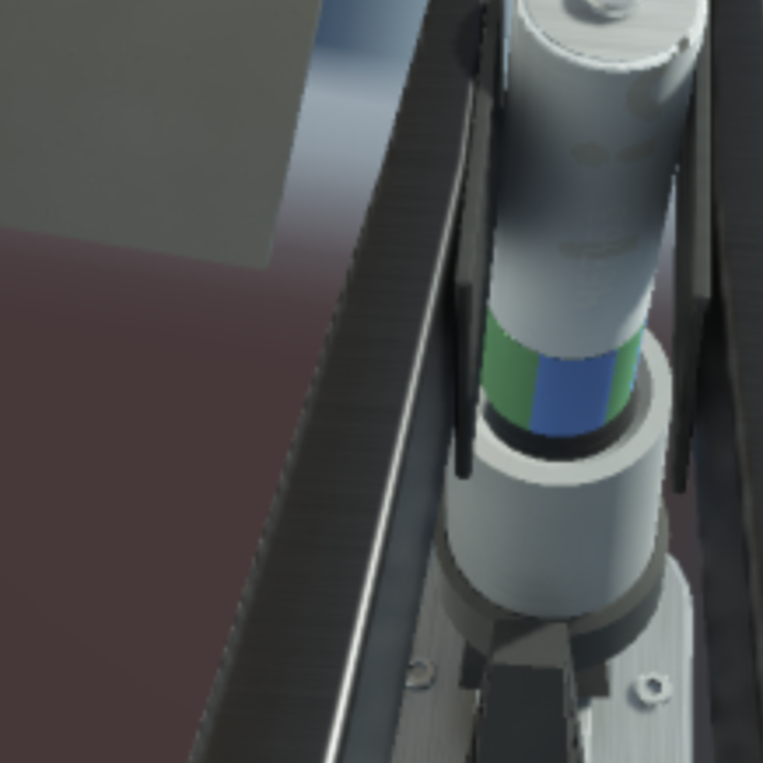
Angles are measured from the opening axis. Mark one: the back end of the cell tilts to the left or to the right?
right

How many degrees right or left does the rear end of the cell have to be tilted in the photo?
3° left.

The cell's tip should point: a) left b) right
b

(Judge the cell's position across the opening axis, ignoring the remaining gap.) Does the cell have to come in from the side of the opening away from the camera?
No

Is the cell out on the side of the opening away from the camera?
No

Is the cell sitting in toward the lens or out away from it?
in
